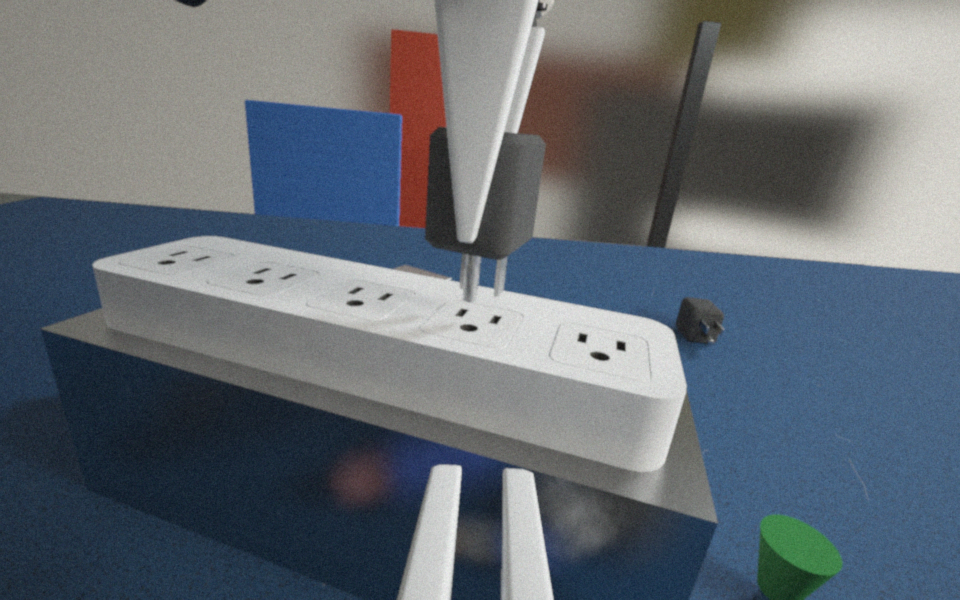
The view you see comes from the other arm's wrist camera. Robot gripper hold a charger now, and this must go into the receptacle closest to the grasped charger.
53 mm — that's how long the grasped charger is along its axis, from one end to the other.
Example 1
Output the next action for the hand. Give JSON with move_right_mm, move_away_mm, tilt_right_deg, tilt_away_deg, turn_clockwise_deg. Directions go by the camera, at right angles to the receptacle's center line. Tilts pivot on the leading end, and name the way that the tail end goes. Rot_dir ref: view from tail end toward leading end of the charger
{"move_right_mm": 0.3, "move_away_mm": -0.1, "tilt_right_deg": 0, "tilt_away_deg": 0, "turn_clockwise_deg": -4}
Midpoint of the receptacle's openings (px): [474, 321]
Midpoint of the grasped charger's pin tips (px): [475, 295]
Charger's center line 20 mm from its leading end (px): [481, 238]
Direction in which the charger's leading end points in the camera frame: [-0.09, 0.93, 0.36]
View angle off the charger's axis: 69°
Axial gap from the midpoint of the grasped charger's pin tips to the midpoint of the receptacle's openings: 9.7 mm
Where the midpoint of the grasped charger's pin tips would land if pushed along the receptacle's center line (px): [473, 321]
